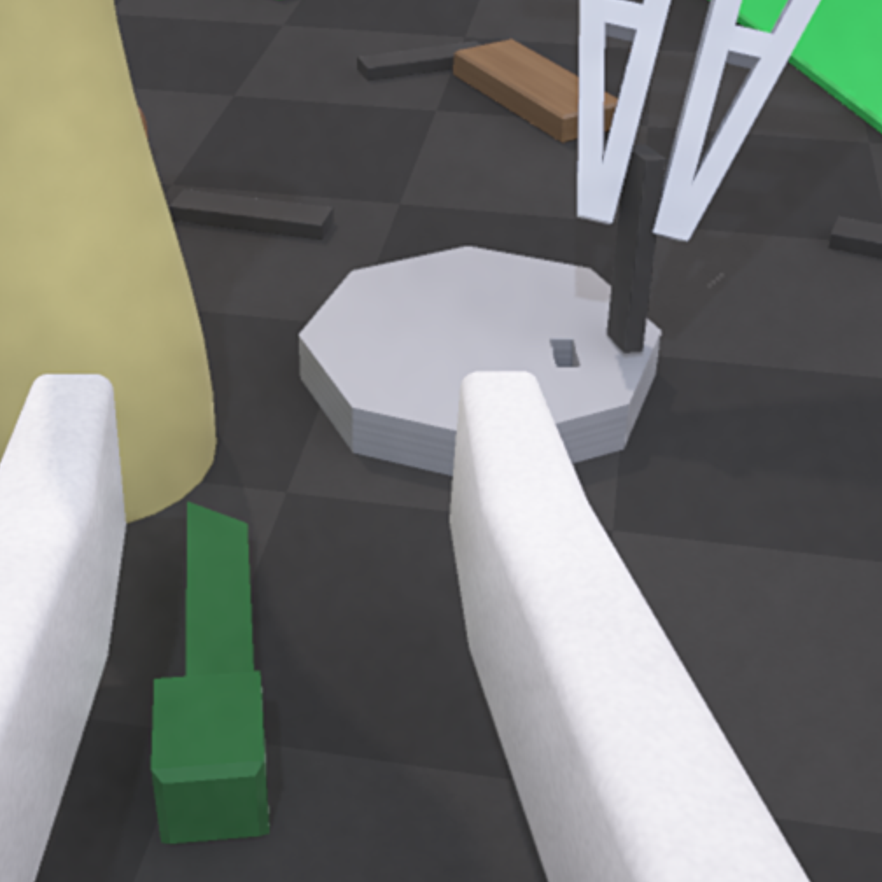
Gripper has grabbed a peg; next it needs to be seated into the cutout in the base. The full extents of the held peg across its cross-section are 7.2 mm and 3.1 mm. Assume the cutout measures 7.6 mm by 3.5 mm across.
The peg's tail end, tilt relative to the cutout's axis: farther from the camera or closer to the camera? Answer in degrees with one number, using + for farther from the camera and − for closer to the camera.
+8.4
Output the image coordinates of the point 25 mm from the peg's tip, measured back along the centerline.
(642, 175)
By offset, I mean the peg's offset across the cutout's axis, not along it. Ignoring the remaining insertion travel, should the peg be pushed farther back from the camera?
No.
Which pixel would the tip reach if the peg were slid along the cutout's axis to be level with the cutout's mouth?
(624, 346)
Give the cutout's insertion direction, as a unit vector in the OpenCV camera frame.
[0.00, 0.82, 0.57]
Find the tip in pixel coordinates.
(624, 342)
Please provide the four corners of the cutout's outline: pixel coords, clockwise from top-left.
(549, 338), (573, 338), (580, 366), (556, 366)
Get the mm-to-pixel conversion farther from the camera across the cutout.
3.7
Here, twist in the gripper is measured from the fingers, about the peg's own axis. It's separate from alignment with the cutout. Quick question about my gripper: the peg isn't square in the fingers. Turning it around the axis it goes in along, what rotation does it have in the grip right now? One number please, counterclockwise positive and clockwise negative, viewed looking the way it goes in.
24.9°
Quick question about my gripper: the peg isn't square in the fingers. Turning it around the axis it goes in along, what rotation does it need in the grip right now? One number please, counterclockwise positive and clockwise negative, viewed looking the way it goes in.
-24.9°
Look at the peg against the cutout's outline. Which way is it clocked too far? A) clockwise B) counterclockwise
B
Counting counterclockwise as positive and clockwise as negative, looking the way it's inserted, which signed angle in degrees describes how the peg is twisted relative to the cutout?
12.1°
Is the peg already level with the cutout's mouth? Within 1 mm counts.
Yes
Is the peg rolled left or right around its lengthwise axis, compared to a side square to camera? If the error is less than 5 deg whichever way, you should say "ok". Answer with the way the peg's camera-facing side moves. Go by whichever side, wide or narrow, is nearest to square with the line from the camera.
Right
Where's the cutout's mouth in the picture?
(565, 352)
